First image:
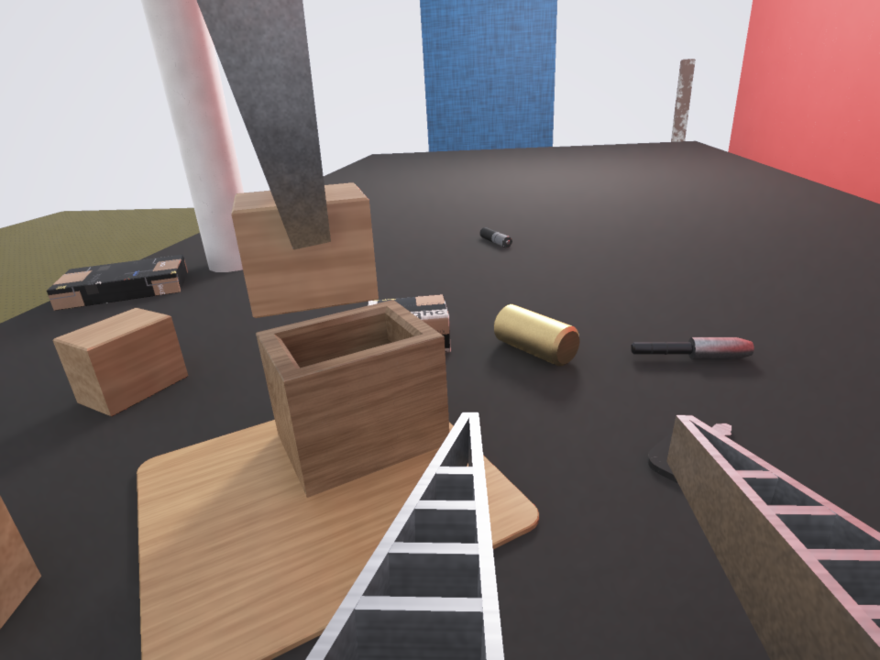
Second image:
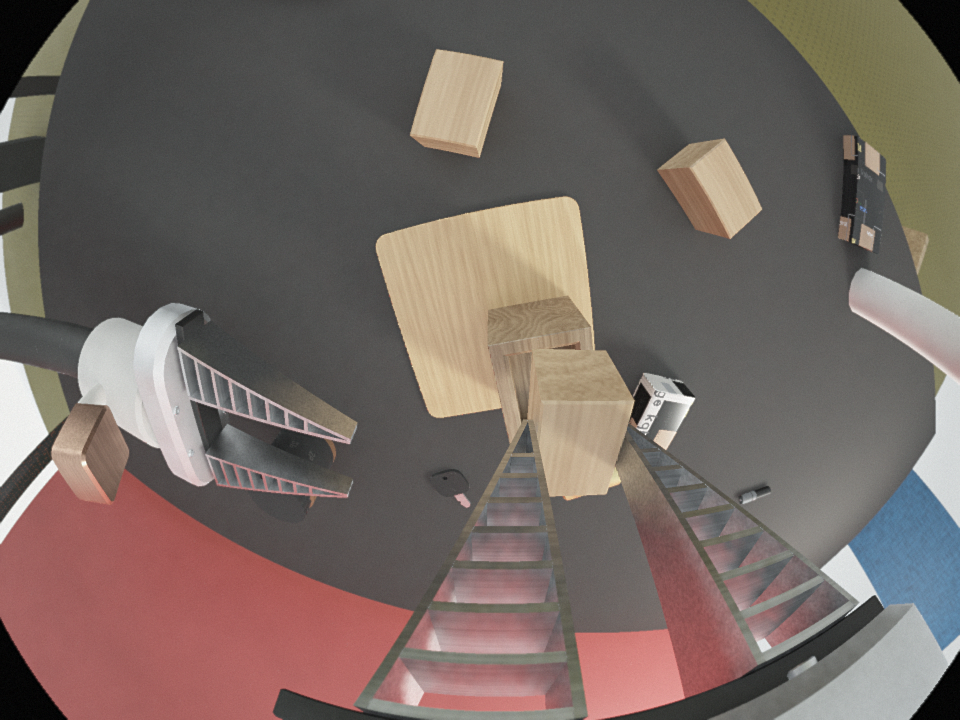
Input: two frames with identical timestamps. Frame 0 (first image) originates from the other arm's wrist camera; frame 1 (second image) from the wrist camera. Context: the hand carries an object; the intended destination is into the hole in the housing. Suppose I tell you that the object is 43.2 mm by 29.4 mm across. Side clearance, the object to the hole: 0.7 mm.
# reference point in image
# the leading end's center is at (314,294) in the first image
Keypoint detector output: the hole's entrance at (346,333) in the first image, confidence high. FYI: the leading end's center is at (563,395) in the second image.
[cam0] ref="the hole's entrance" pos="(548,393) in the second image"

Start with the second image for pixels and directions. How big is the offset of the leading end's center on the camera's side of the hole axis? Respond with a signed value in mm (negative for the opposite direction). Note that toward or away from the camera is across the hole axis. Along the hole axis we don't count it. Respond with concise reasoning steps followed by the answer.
The second image: leading end at (563,395), hole at (548,393)
The first image: leading end at (314,294), hole at (346,333)
Let g be the gap along the axis, d the offset away from the second image's camera, and s the offset to the right in the second image
s ≈ 6.4 mm
In the second image it looks 2.4 mm out along the axis: 0.56 g + 0.83 d - 0.03 s = 2.4
In the first image it looks 16.1 mm out along the axis: 0.91 g + 0.17 d + 0.37 s = 16.1
Solving: g = 16.6 mm, d = -8.1 mm
Final answer: 8.1
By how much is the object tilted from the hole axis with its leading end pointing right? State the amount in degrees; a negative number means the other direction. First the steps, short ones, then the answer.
Leading end at (563,395)
30 mm back along its center line: (575,442)
If it were straight, that would be at (578,441)
The difference has a component of 3.1 px left
At about 2.86 px/mm, that's 3.1 / 2.86 = 1.1 mm
Its rear end leans asin(1.1 / 30) = 2° that way, so its leading end points right
Final answer: 2
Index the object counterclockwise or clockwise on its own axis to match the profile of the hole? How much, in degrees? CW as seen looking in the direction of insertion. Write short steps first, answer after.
Across its leading end, its midline runs from (530,395) to (595,395)
Matched to the hole, that would run from (531,400) to (595,389)
So it's rolled about 12° clockwise
Final answer: Counterclockwise, 12°
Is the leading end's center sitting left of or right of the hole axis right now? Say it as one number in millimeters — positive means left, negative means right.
-6.4
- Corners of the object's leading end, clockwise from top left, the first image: (256,289), (363,275), (376,300), (256,318)
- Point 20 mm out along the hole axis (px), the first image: (340,284)
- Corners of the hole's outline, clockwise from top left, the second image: (508,358), (576,346), (582,424), (523,434)
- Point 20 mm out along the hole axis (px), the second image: (554,419)
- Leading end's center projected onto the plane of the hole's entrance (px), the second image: (557,375)
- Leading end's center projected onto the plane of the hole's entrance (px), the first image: (320,334)
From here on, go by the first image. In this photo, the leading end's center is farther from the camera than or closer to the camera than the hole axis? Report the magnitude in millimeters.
Farther, 2.8 mm
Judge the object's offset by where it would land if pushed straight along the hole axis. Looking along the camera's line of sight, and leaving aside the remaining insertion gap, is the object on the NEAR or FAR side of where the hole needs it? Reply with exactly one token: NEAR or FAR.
FAR
